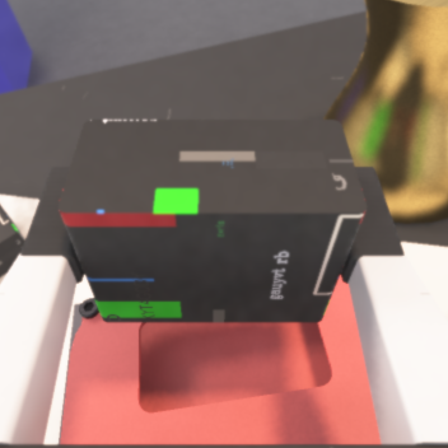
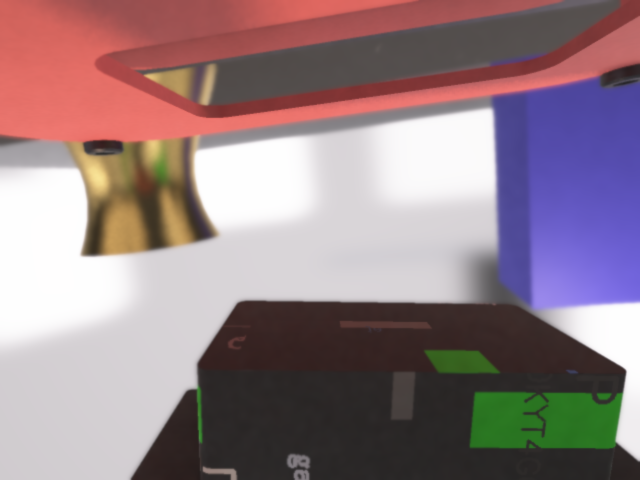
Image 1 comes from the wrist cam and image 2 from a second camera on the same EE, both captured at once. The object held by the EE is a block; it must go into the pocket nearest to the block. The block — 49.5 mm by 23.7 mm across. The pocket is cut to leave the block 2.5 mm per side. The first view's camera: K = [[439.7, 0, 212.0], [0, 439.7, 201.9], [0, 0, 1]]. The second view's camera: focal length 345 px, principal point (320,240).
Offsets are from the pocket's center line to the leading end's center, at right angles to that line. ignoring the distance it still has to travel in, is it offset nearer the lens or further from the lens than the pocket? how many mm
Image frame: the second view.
further from the lens, 3.3 mm

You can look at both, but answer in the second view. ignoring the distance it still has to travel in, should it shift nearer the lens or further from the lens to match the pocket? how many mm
nearer the lens, 3.3 mm

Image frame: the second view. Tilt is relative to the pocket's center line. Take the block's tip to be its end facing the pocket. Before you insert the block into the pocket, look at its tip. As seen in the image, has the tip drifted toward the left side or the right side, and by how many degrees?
The right side, 8 degrees

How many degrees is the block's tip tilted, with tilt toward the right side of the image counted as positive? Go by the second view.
8°

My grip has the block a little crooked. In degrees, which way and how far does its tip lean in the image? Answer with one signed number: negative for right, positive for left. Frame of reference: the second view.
-8°
